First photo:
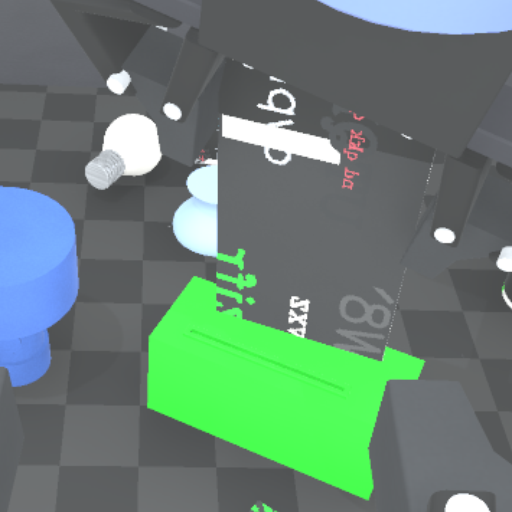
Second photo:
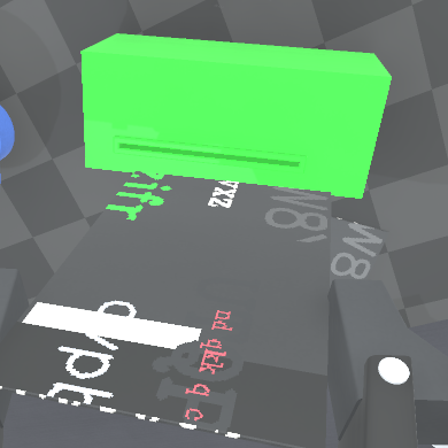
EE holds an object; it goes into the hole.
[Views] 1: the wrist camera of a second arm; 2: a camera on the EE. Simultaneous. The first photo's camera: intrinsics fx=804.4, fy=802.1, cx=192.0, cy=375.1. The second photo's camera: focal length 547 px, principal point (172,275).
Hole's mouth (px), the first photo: (265,358)
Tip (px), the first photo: (296,335)
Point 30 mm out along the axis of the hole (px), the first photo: (278,291)
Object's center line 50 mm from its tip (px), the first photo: (313,205)
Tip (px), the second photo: (229,182)
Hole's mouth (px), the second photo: (206,155)
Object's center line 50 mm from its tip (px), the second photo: (189,282)
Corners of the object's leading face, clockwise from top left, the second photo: (140,171), (326,191), (325,194), (140,174)
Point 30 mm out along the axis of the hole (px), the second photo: (191,193)
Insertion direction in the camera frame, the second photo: [0.19, -0.51, 0.84]
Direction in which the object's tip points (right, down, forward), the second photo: [0.25, -0.54, 0.81]
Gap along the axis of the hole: 17 mm
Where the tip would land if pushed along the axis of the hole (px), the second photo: (235,162)
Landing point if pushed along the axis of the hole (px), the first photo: (289,370)

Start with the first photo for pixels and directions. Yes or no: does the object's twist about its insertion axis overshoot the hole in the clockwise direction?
No

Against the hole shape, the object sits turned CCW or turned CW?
CCW

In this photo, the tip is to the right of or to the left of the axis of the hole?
Right

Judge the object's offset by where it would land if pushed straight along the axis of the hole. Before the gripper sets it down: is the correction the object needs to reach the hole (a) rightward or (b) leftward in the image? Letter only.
b

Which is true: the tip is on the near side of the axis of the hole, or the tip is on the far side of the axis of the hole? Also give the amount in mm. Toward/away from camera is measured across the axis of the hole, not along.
Near side, 3 mm

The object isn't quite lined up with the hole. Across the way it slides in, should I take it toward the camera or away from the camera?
away

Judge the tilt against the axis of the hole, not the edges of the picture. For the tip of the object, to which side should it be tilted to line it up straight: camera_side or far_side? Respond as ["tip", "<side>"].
["tip", "camera_side"]

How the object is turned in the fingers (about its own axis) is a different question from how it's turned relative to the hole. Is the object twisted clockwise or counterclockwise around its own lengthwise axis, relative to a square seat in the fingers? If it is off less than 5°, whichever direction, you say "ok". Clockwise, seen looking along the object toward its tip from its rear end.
ok

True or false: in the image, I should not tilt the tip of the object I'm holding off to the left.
False

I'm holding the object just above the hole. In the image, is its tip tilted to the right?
Yes

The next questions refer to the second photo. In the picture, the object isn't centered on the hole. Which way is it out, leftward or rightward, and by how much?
Rightward, 9 mm

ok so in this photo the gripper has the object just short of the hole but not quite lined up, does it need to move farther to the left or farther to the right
farther to the left

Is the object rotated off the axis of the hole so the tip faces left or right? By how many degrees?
Right, 3°

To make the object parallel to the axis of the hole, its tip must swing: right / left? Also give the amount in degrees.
Left, 3°
